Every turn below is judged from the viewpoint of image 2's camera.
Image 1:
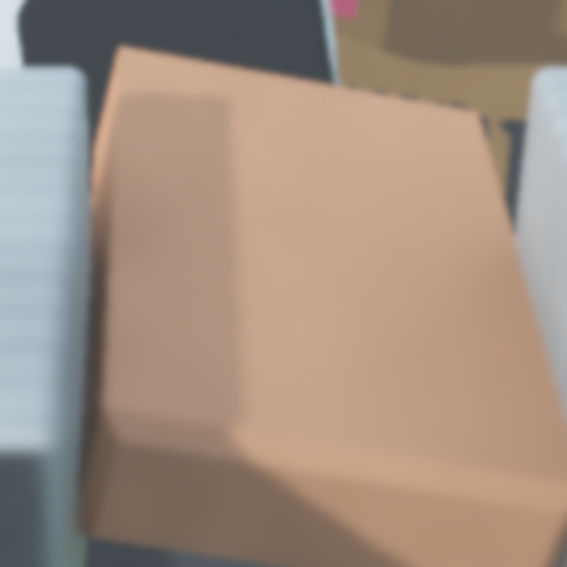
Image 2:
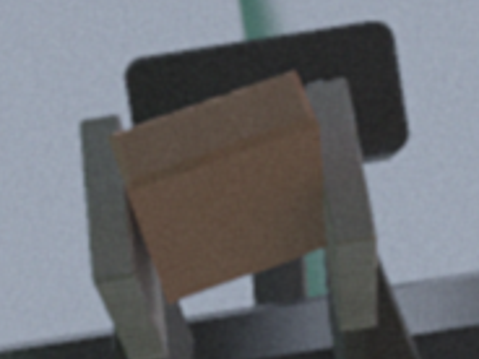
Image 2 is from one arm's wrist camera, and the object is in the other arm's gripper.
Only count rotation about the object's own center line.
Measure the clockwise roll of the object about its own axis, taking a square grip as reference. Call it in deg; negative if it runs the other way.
-12

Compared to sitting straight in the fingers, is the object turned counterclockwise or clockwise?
counterclockwise
